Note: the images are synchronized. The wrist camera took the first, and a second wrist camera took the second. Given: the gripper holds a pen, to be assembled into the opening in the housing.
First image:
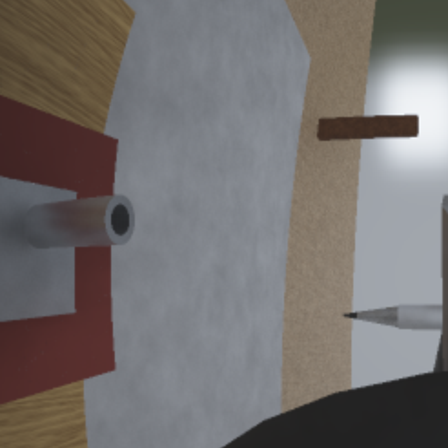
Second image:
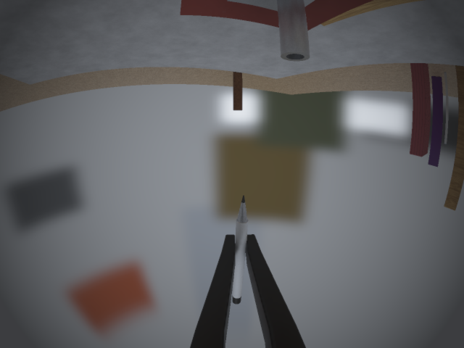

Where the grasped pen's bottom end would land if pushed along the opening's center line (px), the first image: (124, 309)
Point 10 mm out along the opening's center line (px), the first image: (142, 218)
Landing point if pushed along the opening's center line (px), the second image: (244, 49)
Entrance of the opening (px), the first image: (120, 219)
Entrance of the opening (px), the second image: (295, 56)
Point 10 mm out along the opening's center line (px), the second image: (295, 72)
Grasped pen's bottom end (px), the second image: (243, 195)
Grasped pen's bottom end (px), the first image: (343, 315)
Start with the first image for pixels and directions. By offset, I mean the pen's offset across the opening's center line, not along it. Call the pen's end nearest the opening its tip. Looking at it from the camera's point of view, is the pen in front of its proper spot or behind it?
behind
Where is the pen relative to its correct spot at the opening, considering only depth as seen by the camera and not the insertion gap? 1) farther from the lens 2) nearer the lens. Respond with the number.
1
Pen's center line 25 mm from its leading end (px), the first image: (429, 317)
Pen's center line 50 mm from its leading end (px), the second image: (239, 260)
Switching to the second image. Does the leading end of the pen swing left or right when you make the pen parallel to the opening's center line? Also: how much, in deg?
Left, 2 degrees
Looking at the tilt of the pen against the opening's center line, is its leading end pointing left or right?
Right
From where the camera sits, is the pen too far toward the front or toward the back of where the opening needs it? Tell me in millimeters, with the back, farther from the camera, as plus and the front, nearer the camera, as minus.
-11.9 mm
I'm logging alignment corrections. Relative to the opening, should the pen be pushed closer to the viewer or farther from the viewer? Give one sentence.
It should be pushed farther from the viewer.
